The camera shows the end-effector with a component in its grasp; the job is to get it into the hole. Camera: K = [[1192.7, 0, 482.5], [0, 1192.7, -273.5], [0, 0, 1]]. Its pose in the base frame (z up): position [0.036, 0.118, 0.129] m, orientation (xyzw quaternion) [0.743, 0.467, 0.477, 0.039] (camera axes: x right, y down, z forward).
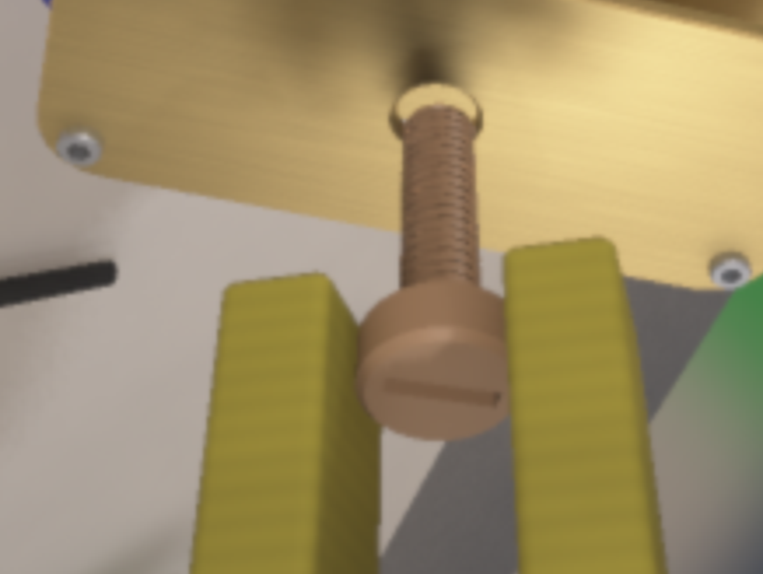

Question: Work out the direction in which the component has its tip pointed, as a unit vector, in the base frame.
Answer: [0.36, 0.57, -0.74]
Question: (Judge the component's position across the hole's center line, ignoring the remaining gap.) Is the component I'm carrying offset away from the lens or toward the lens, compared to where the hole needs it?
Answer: It's offset away from the lens.
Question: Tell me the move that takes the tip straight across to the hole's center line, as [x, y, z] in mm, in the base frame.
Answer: [-0.9, 0.1, -0.3]
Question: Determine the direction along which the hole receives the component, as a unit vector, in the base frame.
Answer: [0.35, 0.61, -0.72]
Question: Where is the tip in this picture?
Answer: (438, 128)
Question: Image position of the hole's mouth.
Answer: (436, 119)
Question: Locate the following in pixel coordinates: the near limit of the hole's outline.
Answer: (437, 89)
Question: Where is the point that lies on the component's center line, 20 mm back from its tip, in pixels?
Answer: (440, 286)
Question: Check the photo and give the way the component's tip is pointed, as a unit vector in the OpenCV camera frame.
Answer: [-0.04, -0.45, 0.89]
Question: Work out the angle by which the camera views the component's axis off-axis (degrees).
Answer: 45.4 degrees
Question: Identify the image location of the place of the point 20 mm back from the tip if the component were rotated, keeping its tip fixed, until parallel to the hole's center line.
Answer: (431, 289)
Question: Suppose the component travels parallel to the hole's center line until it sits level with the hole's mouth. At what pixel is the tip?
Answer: (438, 126)
